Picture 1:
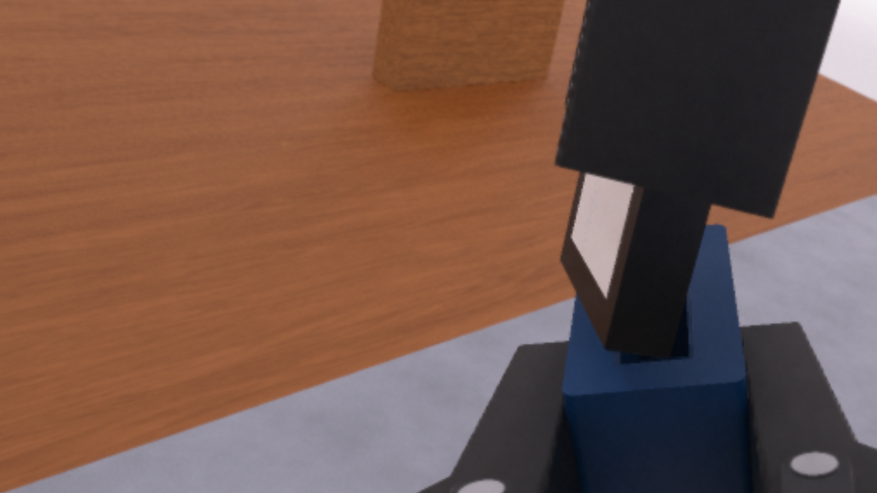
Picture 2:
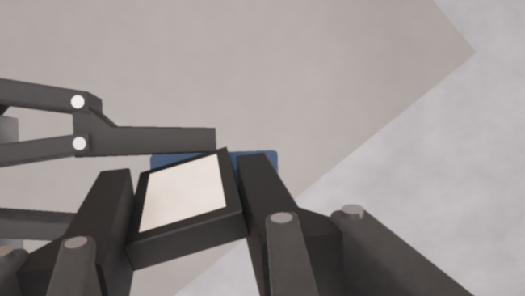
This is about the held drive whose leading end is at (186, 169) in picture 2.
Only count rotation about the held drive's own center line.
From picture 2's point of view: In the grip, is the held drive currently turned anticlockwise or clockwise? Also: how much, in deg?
Anticlockwise, 11.0°
